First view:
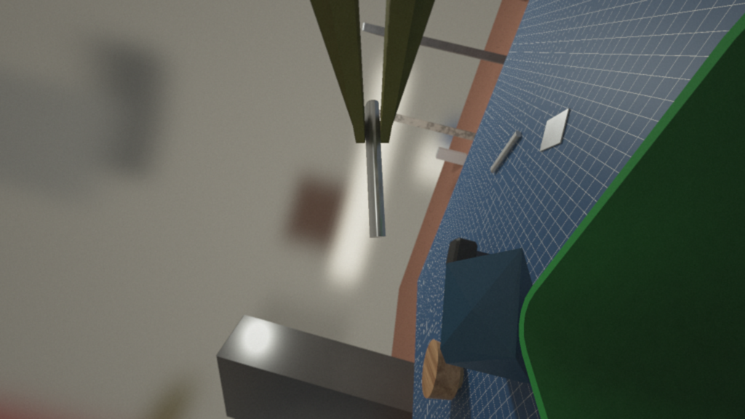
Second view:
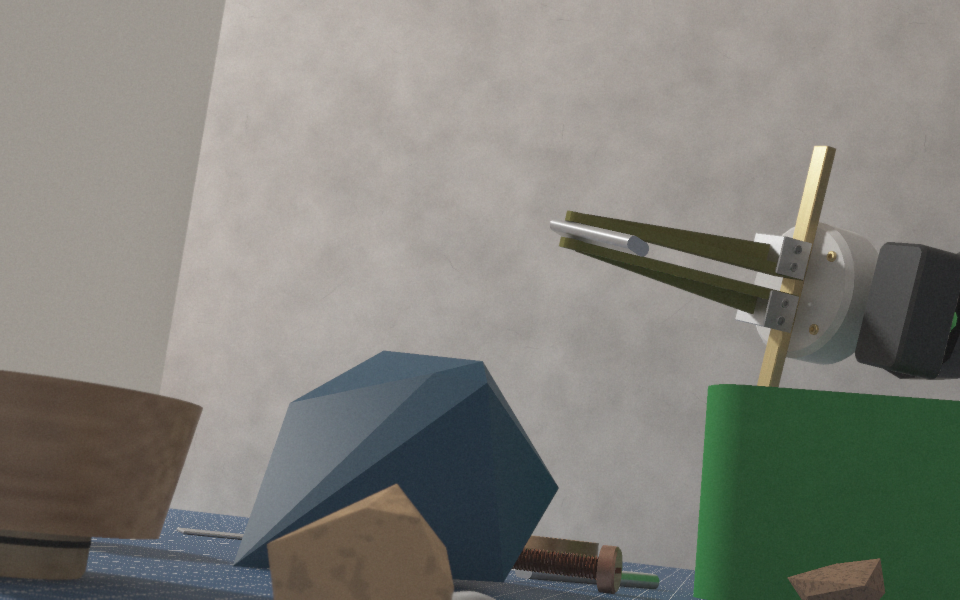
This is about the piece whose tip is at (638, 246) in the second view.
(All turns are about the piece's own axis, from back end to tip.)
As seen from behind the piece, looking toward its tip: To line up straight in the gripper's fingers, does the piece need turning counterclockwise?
No
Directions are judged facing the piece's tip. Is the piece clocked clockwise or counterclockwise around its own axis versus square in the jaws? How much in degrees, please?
Clockwise, 15 degrees
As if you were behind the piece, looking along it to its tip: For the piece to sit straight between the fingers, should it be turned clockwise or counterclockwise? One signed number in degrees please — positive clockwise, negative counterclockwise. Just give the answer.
15
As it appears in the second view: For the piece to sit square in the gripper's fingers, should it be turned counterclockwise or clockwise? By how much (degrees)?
Counterclockwise, 15 degrees
